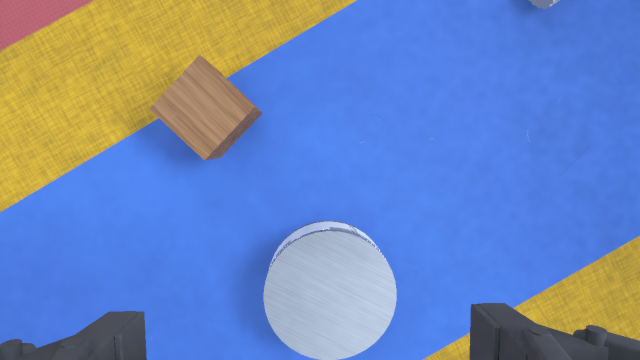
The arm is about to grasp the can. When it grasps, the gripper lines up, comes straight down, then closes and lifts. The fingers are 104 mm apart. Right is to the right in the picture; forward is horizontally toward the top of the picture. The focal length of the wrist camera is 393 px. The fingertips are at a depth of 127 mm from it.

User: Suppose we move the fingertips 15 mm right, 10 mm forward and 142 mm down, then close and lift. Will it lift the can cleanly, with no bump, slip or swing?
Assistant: No

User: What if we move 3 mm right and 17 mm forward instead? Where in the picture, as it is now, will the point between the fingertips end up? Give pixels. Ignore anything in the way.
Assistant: (320, 289)

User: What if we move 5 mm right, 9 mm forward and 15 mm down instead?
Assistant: (324, 296)

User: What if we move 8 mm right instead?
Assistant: (335, 341)

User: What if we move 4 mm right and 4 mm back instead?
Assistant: (323, 355)
